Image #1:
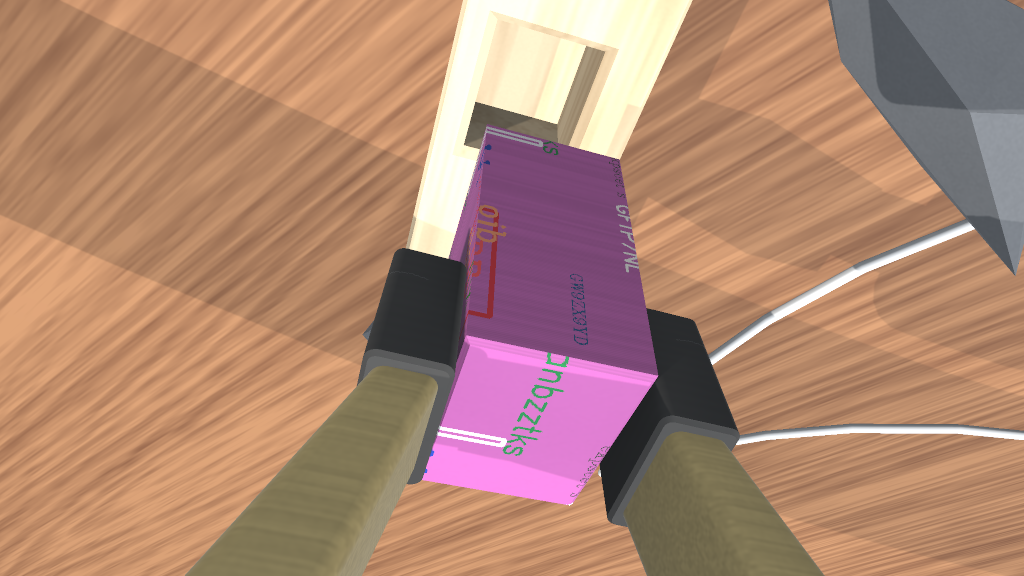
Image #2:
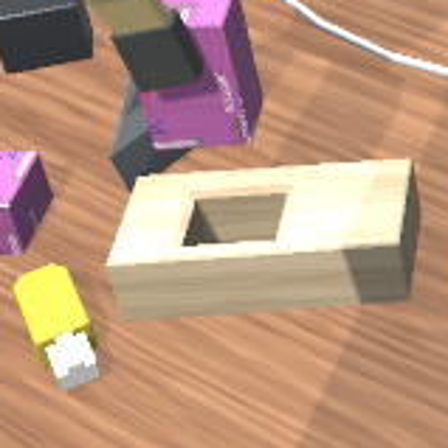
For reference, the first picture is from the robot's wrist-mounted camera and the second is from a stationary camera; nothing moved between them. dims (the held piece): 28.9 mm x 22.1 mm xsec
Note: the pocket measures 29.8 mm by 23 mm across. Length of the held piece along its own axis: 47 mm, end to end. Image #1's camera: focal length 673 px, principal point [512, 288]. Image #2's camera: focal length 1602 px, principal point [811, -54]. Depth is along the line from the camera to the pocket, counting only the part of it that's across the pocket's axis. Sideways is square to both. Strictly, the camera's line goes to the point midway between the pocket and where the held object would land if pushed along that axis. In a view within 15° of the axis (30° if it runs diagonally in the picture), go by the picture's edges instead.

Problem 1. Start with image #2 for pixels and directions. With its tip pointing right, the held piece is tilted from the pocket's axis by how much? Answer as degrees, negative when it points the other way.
0
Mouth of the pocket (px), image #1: [530, 105]
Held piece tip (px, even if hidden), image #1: [528, 210]
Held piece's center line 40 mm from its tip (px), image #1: [526, 392]
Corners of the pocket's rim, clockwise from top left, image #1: [497, 23], [606, 55], [559, 175], [462, 149]
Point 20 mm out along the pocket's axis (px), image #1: [529, 154]
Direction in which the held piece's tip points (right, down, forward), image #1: [0.02, -0.67, 0.74]
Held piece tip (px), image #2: [211, 125]
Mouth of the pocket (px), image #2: [234, 214]
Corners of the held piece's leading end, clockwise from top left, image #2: [173, 108], [262, 102], [250, 144], [158, 150]
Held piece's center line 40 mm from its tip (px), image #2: [184, 23]
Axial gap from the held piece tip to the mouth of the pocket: 3.82 cm
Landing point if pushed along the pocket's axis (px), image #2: [235, 214]
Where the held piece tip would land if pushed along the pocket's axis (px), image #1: [530, 106]
